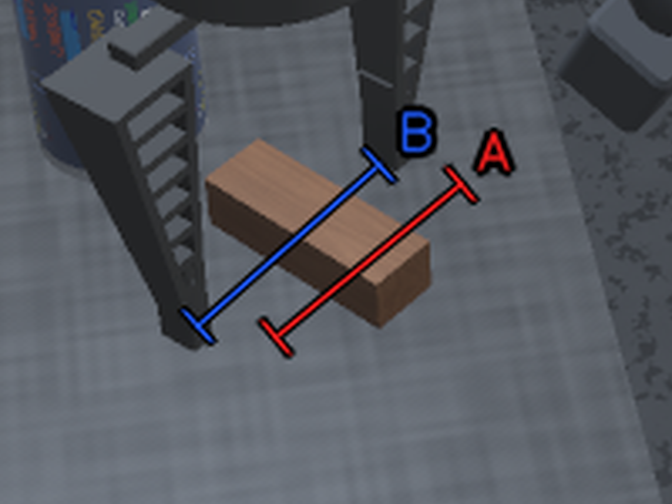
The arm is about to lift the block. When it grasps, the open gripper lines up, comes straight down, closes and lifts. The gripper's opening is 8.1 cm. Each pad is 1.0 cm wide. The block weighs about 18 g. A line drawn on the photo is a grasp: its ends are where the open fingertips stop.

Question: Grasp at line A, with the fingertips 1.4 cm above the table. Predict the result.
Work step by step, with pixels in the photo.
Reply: Open fingertips: (275, 337) and (460, 184)
Way in: clear.
The fingers overlap it by 0.5 cm from their tips.
Width at the pads: 2.2 cm
Once gripped, the pads press on it head-on.
Weight: about 18 g
Center of mass: (317, 232), 2.3 cm horizontally from the middle of where it's gripped
The pads can hold that.
Answer: It's held firmly, and lifts cleanly.
